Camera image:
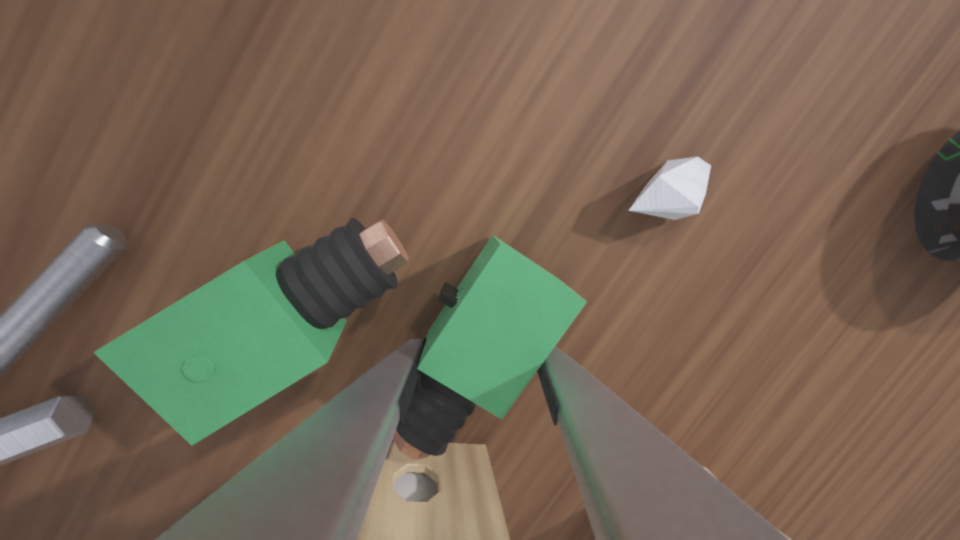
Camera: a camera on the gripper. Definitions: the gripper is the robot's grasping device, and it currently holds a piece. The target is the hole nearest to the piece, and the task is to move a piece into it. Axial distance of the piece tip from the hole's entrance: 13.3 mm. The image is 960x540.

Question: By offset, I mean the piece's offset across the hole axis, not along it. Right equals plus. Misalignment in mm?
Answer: -4.3 mm
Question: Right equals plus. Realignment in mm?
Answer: 4.3 mm
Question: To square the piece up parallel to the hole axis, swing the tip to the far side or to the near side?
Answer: Far side
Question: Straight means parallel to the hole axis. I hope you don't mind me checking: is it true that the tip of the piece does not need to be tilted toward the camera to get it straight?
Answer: Yes
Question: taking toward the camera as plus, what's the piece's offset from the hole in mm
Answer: -1.2 mm
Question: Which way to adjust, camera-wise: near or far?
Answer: Near.
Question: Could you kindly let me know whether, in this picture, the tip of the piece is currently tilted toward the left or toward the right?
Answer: The tip is tilted toward the left.
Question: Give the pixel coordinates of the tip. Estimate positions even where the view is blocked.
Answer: (410, 442)
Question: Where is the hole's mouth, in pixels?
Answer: (416, 481)
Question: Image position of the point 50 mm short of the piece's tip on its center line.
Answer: (496, 318)
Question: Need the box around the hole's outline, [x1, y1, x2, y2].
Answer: [393, 464, 439, 500]
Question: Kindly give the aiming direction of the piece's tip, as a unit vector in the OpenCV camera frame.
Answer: [-0.55, 0.83, 0.11]
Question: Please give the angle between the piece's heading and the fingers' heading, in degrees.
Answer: 93°
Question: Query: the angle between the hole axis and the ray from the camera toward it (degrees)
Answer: 47°
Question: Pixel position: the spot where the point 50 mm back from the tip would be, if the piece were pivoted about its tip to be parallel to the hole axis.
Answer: (436, 297)
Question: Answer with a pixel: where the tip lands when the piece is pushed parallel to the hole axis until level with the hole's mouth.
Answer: (404, 477)
